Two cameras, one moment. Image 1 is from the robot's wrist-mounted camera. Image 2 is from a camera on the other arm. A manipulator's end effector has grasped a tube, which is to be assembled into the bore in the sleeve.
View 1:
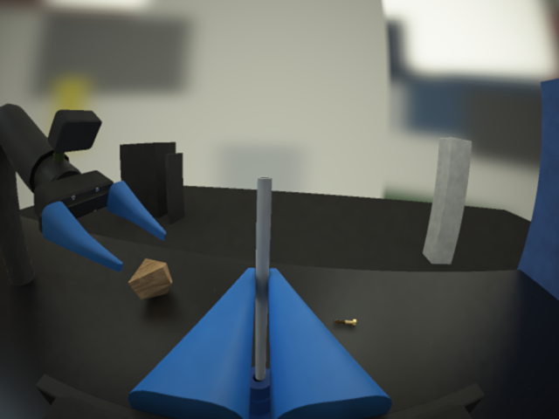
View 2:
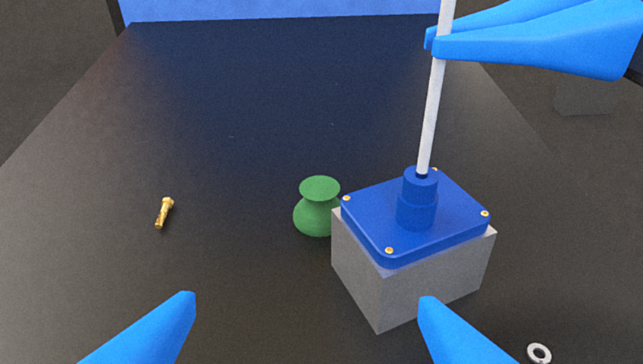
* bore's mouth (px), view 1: (258, 377)
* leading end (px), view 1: (260, 376)
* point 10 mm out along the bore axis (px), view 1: (258, 368)
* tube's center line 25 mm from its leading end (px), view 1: (260, 352)
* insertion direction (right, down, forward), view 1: [-0.03, 0.97, 0.24]
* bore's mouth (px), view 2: (421, 174)
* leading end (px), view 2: (421, 170)
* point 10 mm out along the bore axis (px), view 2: (423, 160)
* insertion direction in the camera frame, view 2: [0.01, 0.79, 0.62]
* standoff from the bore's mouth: 1.8 mm
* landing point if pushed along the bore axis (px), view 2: (421, 173)
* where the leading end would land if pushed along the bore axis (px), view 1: (260, 378)
